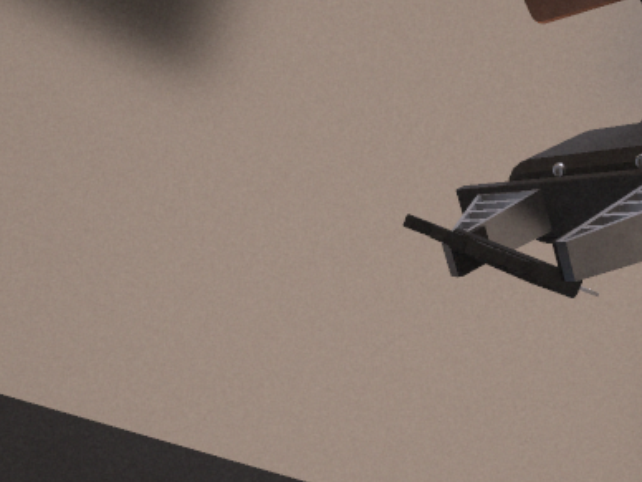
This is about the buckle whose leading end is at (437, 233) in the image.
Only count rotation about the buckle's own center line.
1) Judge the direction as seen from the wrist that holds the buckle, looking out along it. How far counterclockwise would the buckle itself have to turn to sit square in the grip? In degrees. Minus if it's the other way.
-15.3
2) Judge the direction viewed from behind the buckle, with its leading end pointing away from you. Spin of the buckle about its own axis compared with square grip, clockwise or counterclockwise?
counterclockwise
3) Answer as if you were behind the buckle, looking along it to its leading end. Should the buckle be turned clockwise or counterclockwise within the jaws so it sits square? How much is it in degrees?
clockwise, 15.3°
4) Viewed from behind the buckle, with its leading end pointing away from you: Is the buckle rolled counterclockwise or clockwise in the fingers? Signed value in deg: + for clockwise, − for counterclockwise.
-15.3
